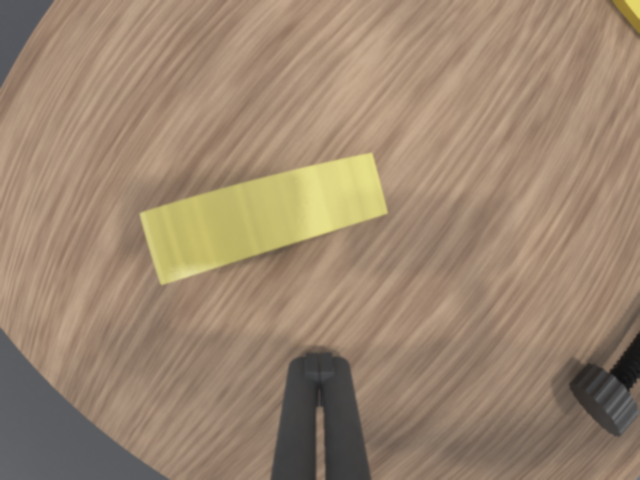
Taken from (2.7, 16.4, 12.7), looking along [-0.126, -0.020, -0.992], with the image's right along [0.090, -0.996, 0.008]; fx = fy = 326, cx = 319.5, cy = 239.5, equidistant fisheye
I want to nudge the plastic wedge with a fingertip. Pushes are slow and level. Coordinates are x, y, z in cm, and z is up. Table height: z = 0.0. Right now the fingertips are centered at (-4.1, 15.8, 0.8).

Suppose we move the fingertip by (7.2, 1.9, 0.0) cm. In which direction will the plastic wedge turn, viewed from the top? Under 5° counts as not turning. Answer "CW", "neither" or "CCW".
CCW

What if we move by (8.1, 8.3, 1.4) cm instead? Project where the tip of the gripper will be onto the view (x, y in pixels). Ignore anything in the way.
(116, 153)
